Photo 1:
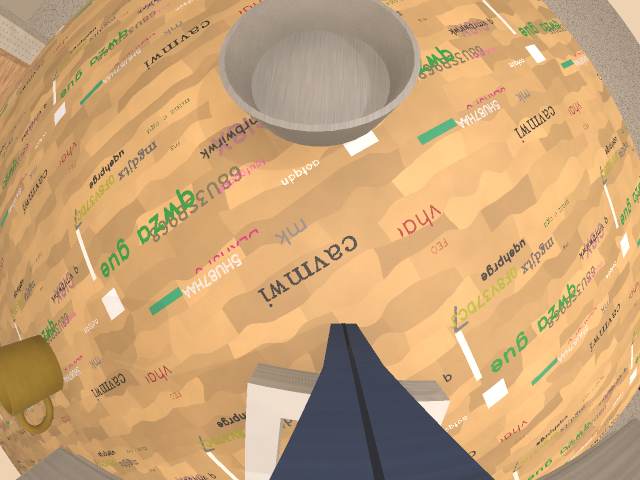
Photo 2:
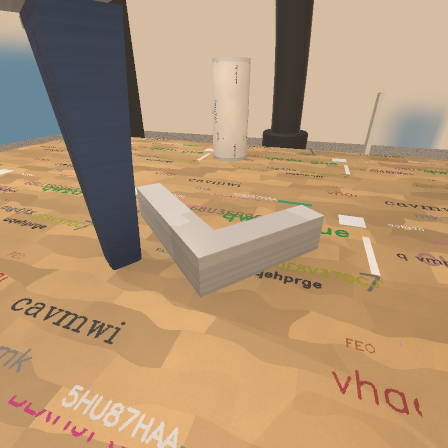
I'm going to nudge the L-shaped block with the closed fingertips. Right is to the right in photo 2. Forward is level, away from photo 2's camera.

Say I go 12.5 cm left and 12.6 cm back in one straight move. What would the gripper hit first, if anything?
The pan
